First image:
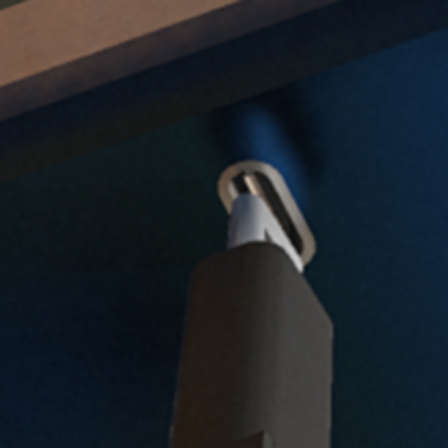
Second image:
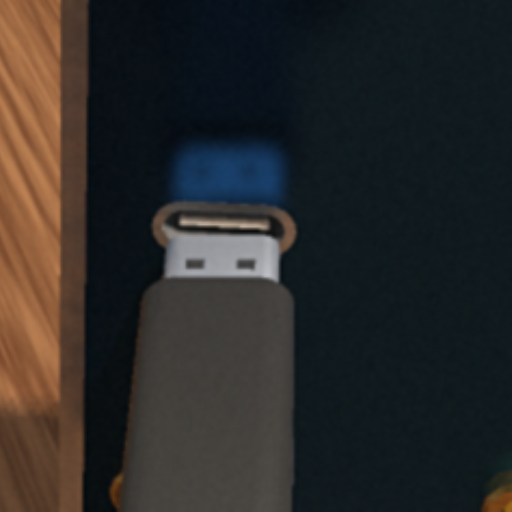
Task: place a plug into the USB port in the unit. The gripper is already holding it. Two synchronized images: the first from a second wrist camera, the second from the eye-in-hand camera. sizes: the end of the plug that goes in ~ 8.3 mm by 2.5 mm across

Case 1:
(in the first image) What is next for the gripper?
Turn the plug 3.7° clockwise, as seen from its tail end. Then slide it straight in.

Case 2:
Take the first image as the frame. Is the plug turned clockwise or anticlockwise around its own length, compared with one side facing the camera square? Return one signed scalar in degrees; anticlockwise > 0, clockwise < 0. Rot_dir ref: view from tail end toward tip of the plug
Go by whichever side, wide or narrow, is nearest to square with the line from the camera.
30.2
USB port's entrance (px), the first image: x=266, y=216
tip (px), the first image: x=266, y=233
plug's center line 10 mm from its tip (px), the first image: x=260, y=328
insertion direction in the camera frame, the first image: [0.02, -0.46, 0.89]
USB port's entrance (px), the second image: x=224, y=229
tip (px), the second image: x=223, y=246
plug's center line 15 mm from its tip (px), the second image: x=213, y=399
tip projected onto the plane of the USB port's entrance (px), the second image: x=224, y=229
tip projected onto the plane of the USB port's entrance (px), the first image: x=267, y=216

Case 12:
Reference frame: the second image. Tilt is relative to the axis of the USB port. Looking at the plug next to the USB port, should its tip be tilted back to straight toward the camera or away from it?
Its tip should be tilted back away from the camera.
